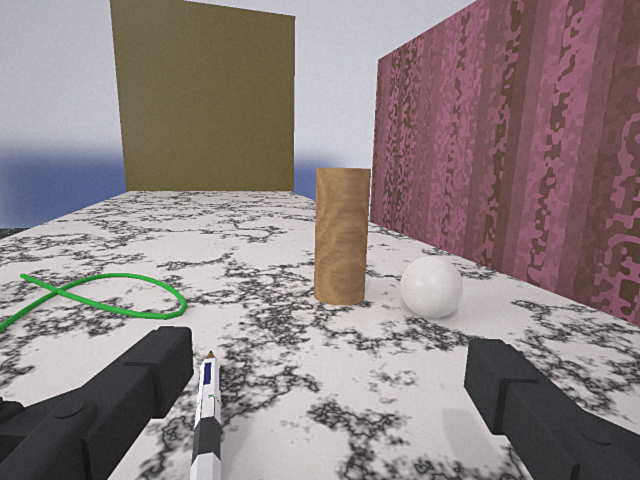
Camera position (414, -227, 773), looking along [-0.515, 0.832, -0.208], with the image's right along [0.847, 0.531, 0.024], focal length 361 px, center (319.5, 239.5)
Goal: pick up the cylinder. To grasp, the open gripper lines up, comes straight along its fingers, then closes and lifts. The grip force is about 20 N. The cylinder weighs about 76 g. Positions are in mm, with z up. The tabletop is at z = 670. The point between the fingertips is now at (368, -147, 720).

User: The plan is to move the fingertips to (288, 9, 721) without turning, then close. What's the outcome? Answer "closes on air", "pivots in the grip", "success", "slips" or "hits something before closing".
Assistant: success

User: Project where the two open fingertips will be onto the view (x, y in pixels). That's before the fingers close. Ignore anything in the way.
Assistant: (292, 232) and (393, 235)
